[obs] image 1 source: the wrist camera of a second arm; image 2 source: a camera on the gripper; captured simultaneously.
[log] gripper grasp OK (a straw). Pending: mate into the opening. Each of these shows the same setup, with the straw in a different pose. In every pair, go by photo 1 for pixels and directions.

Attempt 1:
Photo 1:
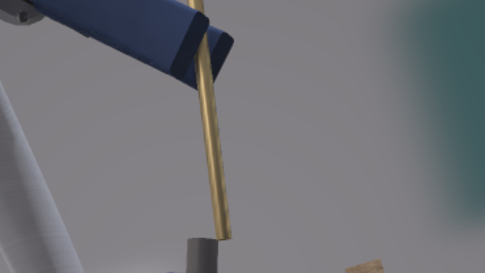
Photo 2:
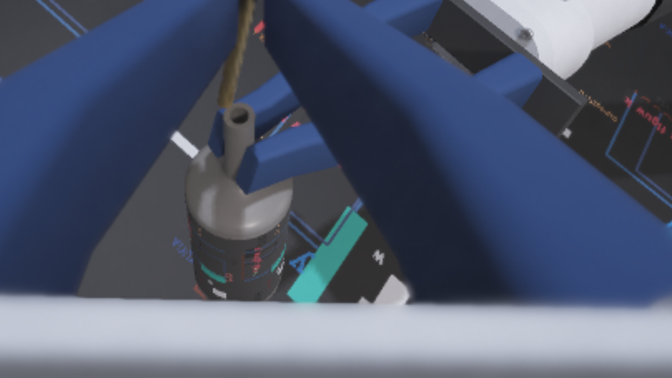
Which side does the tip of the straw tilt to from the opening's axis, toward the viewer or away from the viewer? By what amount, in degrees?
2 deg away
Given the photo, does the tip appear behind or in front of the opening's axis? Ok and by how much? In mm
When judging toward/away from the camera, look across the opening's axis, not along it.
0.8 mm behind

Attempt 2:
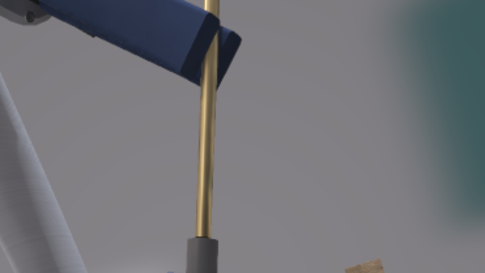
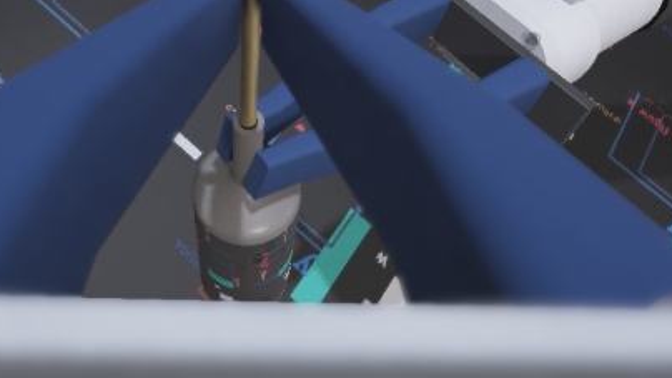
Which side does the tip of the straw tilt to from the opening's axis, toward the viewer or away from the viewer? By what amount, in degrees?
0 deg
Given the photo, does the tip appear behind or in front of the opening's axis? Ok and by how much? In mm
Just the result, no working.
0.0 mm

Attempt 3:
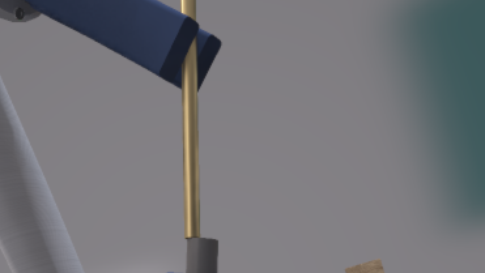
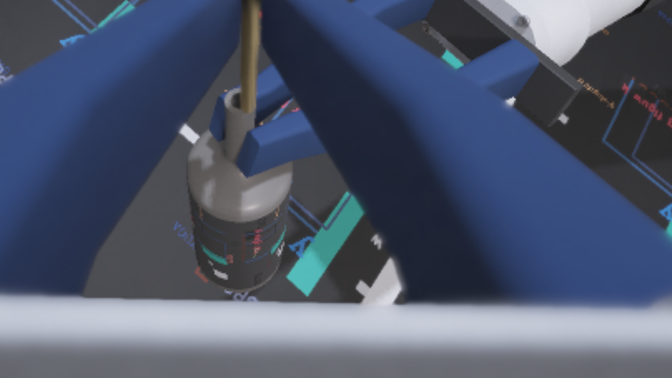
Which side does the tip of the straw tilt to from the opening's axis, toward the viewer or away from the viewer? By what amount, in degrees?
2 deg toward
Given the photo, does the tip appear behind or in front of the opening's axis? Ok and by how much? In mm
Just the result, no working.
0.7 mm in front

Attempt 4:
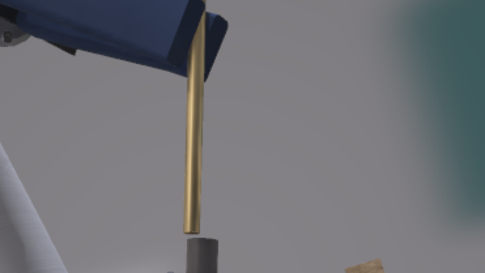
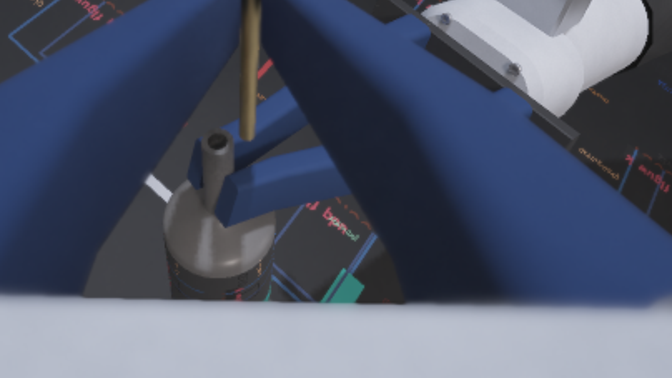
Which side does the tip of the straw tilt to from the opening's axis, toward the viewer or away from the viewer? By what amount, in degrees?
0 deg
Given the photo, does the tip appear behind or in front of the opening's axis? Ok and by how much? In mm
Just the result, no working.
7.7 mm in front
